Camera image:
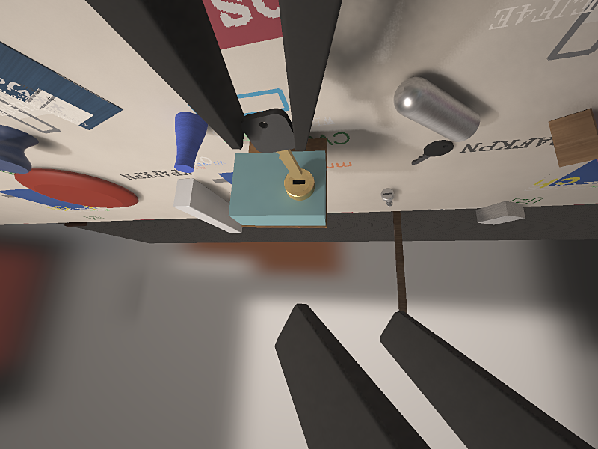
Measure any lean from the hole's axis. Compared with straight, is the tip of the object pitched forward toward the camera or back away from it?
The tip is pitched forward toward the camera.
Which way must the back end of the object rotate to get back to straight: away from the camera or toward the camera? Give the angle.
Toward the camera, 15.0°
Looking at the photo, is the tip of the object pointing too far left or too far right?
It's pointing too far right.
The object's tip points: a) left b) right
b
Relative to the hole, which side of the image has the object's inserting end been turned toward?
Right
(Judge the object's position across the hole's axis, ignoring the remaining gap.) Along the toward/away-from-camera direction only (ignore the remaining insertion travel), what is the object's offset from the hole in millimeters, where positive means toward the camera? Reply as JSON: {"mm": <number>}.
{"mm": 2.5}
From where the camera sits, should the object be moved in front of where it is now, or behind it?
behind
